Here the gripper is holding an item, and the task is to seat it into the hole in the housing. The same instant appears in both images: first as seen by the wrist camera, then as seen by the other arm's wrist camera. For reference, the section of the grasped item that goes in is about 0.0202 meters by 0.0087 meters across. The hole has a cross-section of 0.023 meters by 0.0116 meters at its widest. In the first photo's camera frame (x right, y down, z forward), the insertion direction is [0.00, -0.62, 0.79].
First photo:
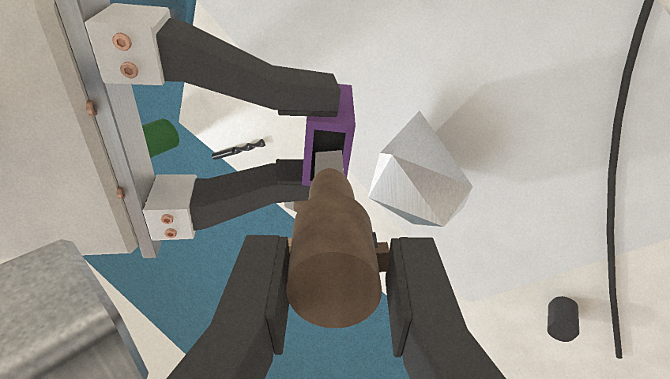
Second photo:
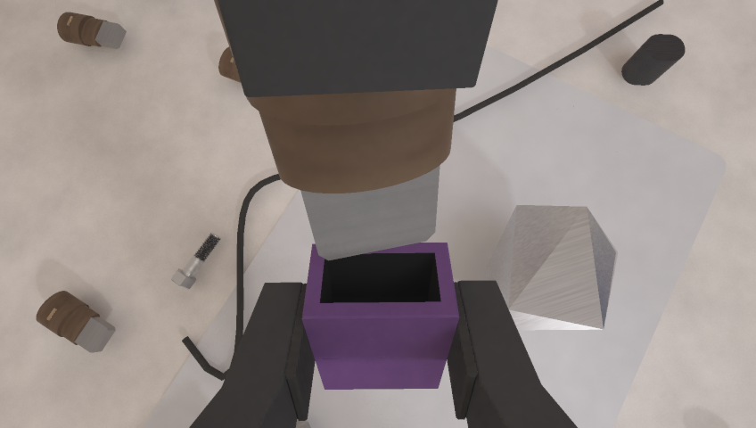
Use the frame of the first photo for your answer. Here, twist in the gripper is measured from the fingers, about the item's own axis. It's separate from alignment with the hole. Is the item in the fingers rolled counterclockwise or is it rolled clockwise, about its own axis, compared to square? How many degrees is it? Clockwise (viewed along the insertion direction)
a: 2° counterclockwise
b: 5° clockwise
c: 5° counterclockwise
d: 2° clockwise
c
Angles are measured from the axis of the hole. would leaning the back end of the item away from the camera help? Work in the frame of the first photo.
yes
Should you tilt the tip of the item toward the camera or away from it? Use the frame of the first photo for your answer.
toward
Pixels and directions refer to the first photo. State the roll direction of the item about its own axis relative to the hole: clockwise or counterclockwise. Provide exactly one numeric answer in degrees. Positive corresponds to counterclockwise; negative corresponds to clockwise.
11
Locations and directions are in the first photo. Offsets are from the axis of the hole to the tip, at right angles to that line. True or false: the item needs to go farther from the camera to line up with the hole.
True
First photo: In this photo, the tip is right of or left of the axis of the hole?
Right
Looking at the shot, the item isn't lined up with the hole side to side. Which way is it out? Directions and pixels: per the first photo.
Right
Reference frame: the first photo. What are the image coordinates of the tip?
(331, 172)
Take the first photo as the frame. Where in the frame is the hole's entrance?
(326, 157)
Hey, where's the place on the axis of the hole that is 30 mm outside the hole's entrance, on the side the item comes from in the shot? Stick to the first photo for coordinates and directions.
(324, 210)
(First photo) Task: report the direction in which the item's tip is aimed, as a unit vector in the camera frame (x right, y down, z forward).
[-0.02, -0.58, 0.81]
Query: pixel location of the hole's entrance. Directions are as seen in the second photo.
(380, 276)
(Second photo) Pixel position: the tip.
(373, 234)
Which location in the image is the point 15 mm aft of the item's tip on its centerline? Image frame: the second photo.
(367, 171)
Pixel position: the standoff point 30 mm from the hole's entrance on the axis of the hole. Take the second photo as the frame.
(378, 159)
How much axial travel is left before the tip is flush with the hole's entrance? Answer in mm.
11 mm
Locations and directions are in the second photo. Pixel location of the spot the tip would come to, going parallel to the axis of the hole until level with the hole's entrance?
(374, 269)
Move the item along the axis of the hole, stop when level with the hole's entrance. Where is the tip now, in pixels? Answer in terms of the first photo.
(331, 155)
